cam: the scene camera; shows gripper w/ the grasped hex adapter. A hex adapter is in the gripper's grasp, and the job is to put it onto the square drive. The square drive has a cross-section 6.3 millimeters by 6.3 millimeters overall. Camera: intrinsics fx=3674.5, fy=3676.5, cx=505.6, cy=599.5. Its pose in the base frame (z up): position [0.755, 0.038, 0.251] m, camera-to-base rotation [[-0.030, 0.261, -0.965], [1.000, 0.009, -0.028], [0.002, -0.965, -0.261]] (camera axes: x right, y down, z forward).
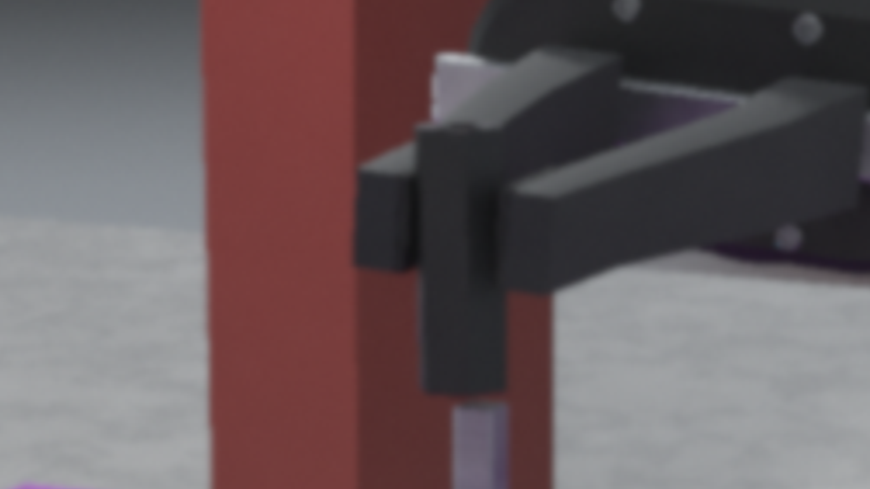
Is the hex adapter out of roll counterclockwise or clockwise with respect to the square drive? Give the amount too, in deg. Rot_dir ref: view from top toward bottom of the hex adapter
3° counterclockwise
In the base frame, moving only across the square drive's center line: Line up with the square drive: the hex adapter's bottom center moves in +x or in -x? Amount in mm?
Hard to tell from this view: probably between 2.0 mm -x and 9.0 mm +x. I'd look again from closer, or from another side.
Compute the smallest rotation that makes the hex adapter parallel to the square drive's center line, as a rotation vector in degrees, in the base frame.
[-1, 3, 0]
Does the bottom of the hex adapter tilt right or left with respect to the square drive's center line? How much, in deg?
1° right
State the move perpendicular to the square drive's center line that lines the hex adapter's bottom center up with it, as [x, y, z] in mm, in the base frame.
[0.9, 2.6, 0.0]
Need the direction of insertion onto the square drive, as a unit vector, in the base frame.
[0.00, 0.00, -1.00]
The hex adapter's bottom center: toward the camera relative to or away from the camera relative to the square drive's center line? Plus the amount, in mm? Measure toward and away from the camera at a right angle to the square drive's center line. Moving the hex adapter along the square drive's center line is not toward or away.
Unclear from this view: somewhere between 4.0 mm toward and 7.0 mm away. I'd look again from closer, or from another side.
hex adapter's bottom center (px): (463, 390)
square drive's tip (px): (480, 405)
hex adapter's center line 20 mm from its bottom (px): (461, 260)
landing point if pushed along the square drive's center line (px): (463, 404)
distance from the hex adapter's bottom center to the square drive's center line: 2.8 mm
